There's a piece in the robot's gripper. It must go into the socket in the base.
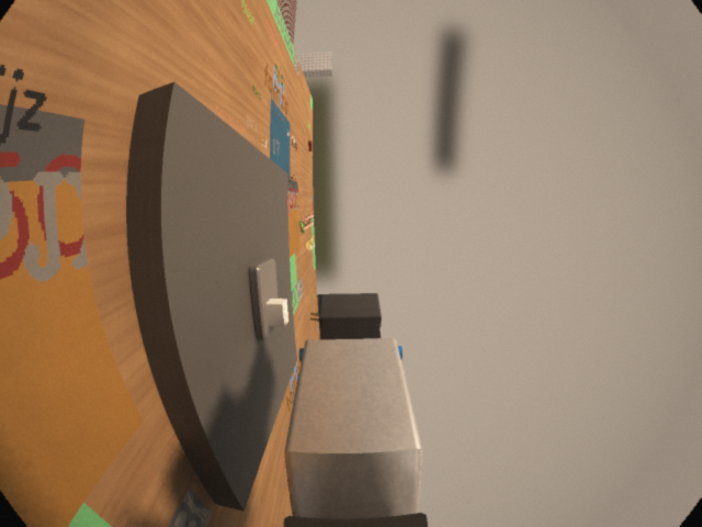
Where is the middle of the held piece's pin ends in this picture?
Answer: (310, 316)

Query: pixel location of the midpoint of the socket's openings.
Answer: (285, 312)

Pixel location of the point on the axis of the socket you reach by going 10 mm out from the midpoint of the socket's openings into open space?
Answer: (305, 312)

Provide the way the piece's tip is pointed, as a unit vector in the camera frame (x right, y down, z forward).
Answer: [-0.99, -0.14, -0.03]

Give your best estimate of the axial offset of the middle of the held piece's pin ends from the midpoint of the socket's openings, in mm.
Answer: 13.3

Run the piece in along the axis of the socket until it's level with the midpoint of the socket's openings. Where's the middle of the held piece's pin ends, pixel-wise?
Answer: (283, 315)

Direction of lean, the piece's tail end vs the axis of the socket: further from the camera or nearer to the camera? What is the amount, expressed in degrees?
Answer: Can't tell exactly from this view: probably between 3.0 degrees nearer and 25.0 degrees further. I'd look again from closer, or from another side.

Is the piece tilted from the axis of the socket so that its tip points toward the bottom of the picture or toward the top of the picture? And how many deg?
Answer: Unclear from this view: probably between 26.0 degrees up and 2.0 degrees down. I'd look again from closer, or from another side.

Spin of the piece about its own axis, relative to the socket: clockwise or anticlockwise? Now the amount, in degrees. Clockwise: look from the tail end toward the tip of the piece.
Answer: Can't tell exactly from this view: somewhere between 4.0 degrees anticlockwise and 54.0 degrees anticlockwise. I'd look again from closer, or from another side.

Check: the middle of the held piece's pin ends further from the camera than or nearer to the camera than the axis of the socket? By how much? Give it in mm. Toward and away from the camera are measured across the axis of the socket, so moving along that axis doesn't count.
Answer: Can't tell exactly from this view: probably between 9.0 mm nearer and 2.0 mm further. A closer look or another angle would help.

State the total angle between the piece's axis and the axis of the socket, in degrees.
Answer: 9.1
